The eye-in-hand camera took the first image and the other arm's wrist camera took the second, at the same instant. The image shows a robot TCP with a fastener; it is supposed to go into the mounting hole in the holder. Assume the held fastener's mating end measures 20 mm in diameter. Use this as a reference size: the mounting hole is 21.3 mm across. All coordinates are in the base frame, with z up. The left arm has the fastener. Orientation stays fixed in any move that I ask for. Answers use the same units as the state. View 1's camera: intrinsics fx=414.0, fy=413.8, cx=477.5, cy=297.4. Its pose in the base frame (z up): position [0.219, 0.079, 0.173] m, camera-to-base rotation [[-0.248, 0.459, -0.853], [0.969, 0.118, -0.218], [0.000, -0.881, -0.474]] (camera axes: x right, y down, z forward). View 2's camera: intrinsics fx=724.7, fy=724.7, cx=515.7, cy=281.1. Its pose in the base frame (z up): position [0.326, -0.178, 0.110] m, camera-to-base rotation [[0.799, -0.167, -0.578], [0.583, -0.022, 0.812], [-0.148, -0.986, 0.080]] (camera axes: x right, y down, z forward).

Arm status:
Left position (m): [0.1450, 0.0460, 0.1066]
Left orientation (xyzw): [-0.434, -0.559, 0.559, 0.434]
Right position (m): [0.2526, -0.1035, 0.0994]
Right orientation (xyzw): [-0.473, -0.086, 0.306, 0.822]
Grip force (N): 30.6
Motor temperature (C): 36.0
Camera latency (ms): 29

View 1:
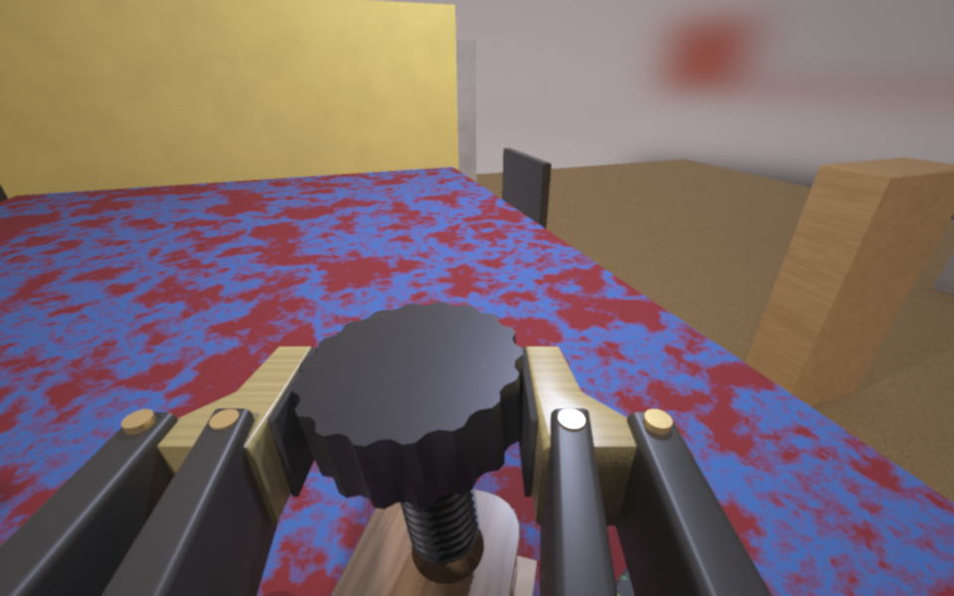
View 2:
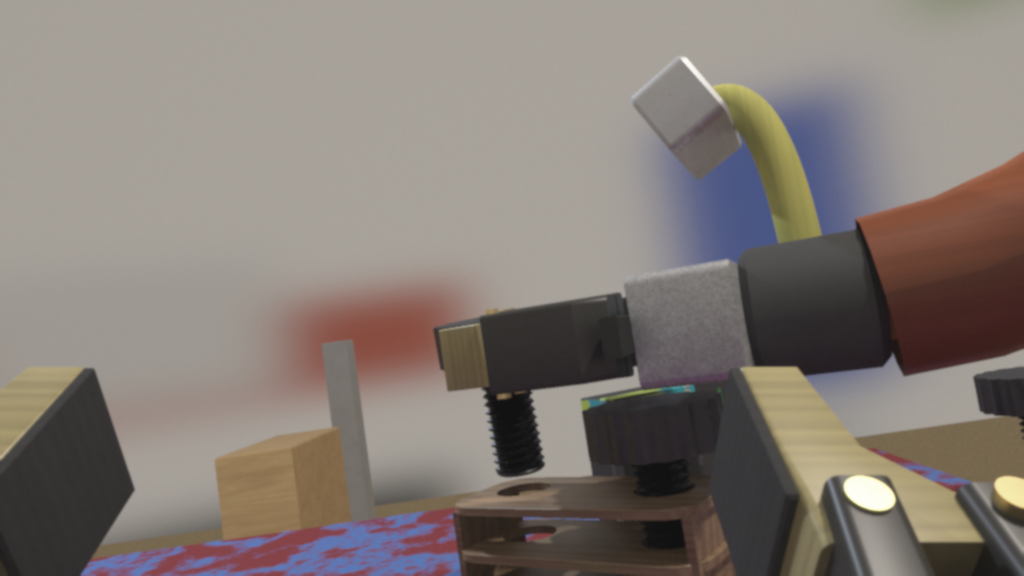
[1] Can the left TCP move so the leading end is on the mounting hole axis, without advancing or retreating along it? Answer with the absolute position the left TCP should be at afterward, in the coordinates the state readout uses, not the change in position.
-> [0.1445, 0.0463, 0.1066]
